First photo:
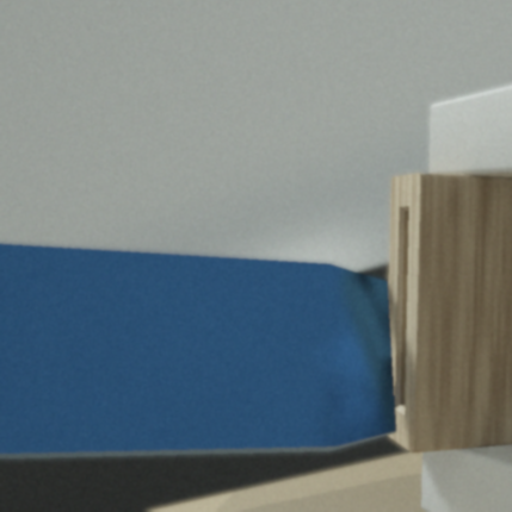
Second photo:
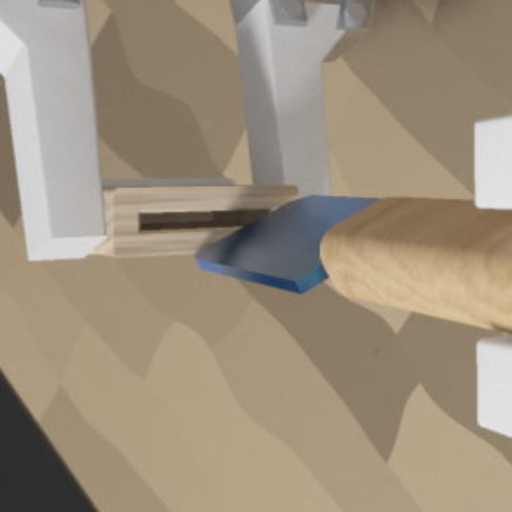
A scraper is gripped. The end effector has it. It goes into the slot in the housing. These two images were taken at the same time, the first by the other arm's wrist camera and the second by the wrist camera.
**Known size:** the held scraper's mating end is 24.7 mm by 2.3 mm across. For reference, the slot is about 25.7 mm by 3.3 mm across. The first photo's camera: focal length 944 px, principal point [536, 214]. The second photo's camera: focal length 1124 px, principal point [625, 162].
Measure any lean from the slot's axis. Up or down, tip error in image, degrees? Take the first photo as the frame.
Down 3.3°
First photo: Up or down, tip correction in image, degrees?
Up 3.3°
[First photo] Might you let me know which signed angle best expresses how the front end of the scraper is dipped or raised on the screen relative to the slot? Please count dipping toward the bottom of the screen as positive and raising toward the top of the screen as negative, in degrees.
+3.3°
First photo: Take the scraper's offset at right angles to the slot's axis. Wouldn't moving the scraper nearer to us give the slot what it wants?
Yes
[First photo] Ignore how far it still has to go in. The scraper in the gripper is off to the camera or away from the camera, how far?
Away from the camera, 2.8 mm.
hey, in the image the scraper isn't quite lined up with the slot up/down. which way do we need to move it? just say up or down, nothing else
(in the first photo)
up
